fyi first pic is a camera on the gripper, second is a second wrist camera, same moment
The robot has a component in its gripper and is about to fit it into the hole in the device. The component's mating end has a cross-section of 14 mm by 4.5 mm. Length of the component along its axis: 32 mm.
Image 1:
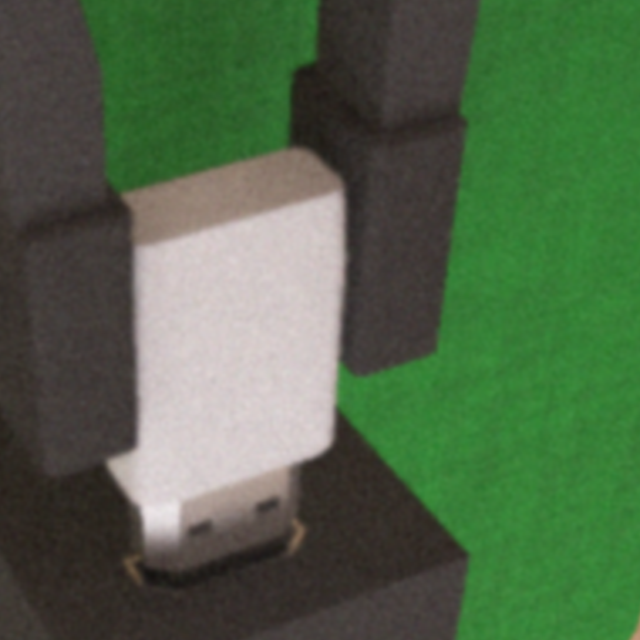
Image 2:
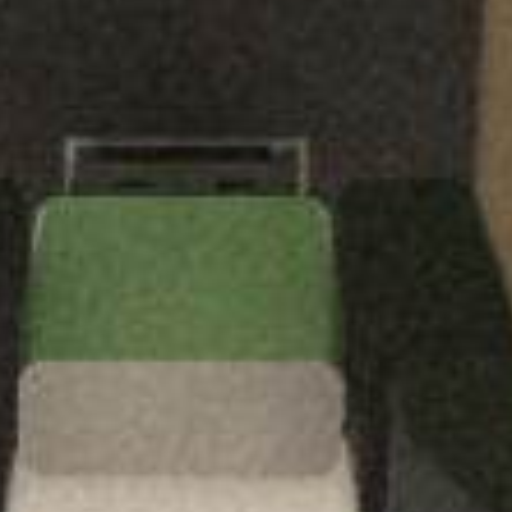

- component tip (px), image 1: (220, 537)
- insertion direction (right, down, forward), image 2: [0.00, -0.35, 0.93]
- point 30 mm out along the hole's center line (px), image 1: (224, 249)
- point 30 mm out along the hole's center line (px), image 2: (185, 380)
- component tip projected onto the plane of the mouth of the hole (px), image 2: (184, 183)
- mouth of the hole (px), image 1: (220, 553)
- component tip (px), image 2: (184, 194)
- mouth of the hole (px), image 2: (186, 181)
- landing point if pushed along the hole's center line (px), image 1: (220, 555)
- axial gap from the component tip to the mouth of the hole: 2.0 mm
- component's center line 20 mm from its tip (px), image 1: (221, 342)

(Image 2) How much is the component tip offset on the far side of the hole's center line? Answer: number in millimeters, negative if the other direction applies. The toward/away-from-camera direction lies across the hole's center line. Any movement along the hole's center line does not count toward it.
0.1
